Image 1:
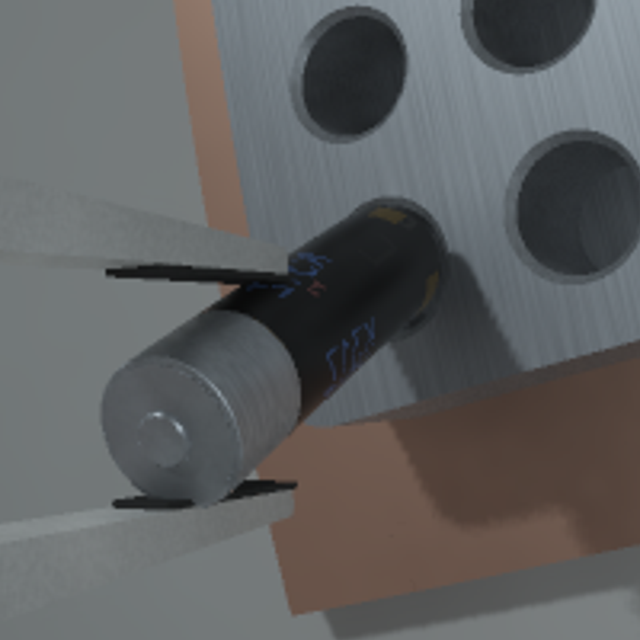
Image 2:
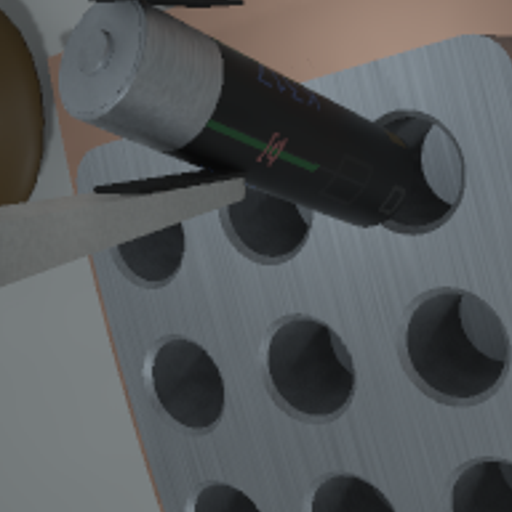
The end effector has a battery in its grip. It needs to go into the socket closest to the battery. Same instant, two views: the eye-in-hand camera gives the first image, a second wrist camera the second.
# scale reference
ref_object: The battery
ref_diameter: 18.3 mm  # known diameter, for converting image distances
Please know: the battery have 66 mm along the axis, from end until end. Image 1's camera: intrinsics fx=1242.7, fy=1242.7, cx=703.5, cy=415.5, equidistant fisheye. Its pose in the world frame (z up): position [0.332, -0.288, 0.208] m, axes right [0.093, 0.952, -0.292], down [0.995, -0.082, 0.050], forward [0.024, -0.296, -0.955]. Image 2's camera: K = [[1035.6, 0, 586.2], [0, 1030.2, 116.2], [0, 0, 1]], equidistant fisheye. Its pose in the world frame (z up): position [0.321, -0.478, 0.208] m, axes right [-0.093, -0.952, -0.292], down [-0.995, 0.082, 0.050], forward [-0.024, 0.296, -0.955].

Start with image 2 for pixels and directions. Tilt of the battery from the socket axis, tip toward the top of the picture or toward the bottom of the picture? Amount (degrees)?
22° down

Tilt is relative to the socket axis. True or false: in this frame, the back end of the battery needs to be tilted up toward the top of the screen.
False

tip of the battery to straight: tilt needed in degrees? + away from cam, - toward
+3°

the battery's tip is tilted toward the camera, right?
yes

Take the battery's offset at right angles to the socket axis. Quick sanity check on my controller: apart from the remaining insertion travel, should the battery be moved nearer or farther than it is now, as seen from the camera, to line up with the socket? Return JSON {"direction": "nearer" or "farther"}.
{"direction": "nearer"}

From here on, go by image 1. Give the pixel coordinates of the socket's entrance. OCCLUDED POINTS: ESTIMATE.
(385, 269)

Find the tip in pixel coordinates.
(386, 262)

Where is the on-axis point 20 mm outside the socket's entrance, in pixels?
(314, 262)

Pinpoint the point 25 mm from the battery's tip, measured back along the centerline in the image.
(317, 315)

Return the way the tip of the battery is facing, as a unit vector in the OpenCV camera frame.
[0.14, -0.39, 0.91]

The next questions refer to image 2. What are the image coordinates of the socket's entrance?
(407, 172)

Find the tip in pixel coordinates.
(372, 178)

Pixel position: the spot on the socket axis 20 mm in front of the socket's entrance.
(353, 184)

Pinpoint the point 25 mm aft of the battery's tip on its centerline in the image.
(284, 139)

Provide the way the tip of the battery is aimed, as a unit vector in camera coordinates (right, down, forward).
[0.40, 0.30, 0.87]

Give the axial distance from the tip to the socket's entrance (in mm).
6

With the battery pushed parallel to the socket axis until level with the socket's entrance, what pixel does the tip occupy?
(388, 175)

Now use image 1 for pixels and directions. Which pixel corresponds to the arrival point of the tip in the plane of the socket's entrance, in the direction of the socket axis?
(407, 264)
